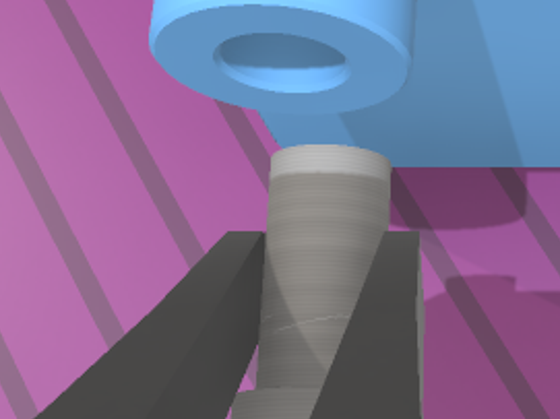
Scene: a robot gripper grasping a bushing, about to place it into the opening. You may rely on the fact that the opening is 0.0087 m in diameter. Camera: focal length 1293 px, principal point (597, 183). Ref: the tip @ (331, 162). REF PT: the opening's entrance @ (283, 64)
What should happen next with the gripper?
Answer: Tilt the bushing's back end 4 degrees closer to the camera, pivoting on its tip. Shift the bushing 3.9 mm left and 1.2 mm farther from the camera. Then guide it straight in.
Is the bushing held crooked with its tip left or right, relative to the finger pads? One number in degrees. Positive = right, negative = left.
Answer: 0
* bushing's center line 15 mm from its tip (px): (319, 381)
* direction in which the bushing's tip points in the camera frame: [-0.01, -0.96, 0.28]
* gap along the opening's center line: 7.6 mm
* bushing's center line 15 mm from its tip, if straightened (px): (314, 378)
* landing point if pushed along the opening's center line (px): (339, 62)
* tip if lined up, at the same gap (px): (273, 163)
